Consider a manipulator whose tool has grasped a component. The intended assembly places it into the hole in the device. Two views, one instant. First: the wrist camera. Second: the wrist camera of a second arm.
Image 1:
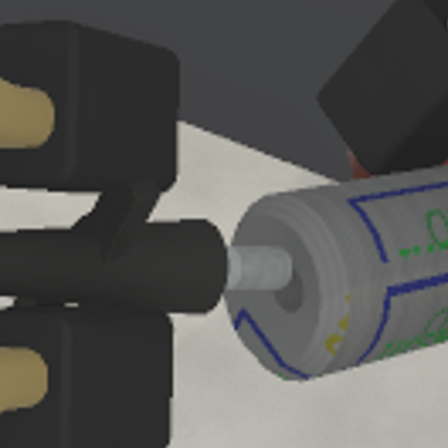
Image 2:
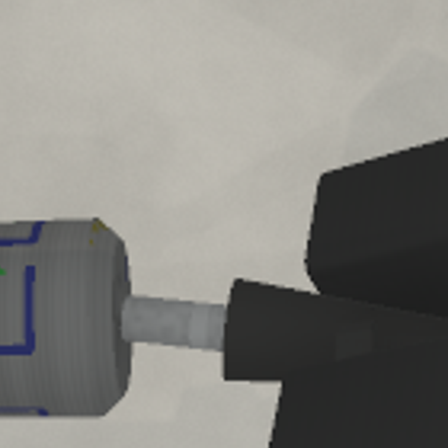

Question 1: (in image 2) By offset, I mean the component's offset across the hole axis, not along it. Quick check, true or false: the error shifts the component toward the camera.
True
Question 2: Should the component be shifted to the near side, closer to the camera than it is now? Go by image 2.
No
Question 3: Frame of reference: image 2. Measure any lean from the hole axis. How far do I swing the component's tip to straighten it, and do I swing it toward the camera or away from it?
6°, toward the camera
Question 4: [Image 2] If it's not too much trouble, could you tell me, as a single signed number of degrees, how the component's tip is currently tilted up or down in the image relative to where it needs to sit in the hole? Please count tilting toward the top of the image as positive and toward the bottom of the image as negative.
+7°
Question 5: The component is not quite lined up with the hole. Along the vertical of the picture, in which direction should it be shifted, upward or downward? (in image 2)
Upward
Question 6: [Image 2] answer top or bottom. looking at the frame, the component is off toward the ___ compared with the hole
bottom
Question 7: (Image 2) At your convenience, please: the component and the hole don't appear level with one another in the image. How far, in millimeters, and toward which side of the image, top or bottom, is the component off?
Toward the bottom, 1.4 mm
